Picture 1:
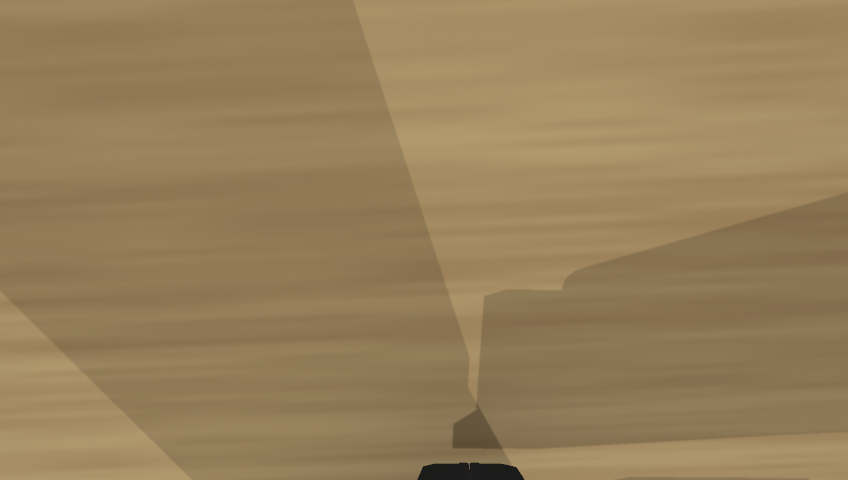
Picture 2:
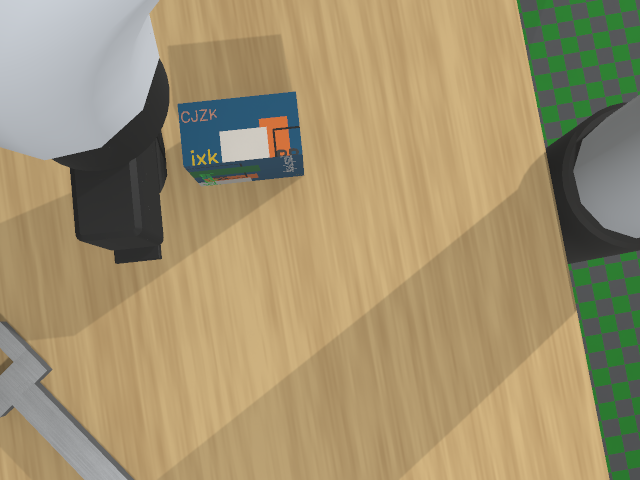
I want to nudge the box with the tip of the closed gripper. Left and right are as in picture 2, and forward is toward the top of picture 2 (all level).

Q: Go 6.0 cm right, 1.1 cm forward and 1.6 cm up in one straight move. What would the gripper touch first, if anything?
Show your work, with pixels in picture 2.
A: Path of the gripper's tip: [160, 161] to [257, 139]
Height above the table: 0.8 cm to 2.4 cm
After 1.3 cm, a finger hits the box at [180, 138].
Answer: The box
